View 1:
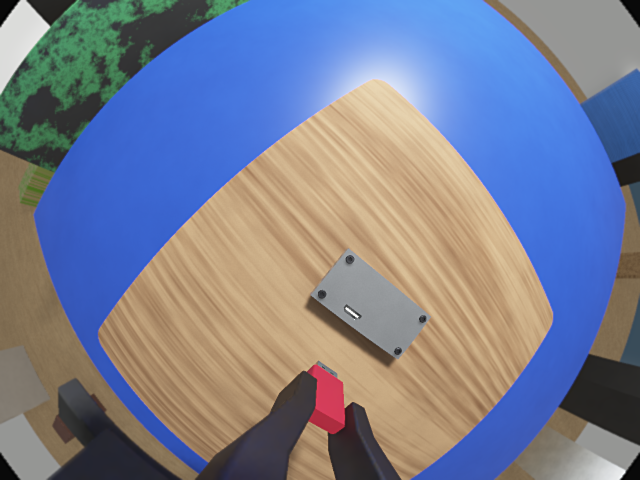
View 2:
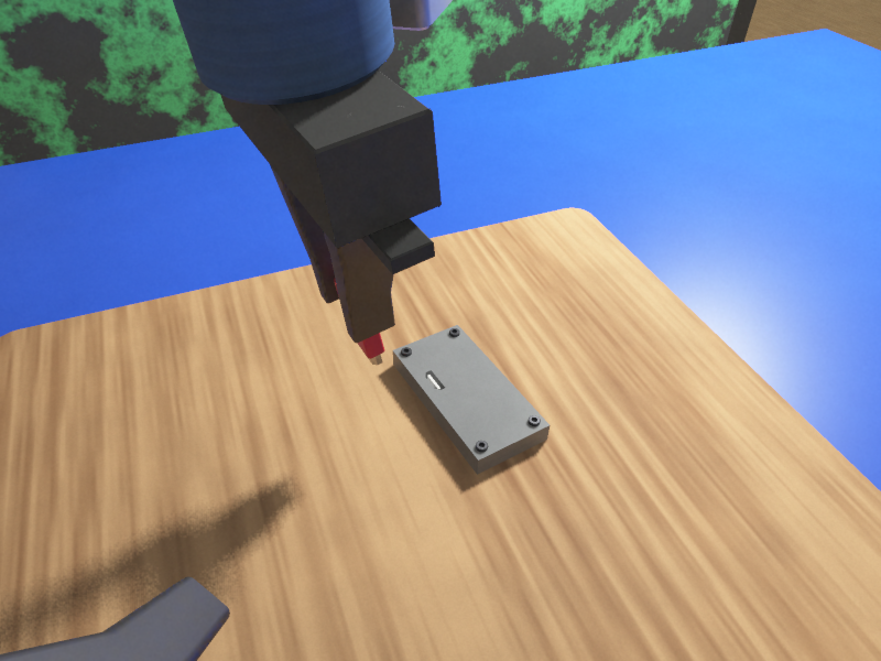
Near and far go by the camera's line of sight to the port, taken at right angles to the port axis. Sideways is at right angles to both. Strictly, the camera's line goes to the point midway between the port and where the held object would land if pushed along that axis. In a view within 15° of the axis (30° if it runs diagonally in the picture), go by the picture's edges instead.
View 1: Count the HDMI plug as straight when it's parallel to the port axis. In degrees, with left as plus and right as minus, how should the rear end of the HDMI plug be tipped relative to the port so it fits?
-8°
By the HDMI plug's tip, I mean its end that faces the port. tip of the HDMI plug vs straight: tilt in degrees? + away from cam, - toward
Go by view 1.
-4°
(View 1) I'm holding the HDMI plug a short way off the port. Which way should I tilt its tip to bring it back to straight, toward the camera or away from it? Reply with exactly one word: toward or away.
away
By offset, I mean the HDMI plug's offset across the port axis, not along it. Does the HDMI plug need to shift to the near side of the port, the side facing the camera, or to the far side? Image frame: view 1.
near
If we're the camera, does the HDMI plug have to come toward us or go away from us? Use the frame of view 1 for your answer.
toward us
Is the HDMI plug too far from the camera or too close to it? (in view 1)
Too far from the camera, by 16.1 mm.
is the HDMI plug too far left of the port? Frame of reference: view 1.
yes
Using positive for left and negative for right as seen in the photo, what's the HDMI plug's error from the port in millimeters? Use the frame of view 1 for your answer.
+29.4 mm
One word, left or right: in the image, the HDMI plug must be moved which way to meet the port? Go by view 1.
right
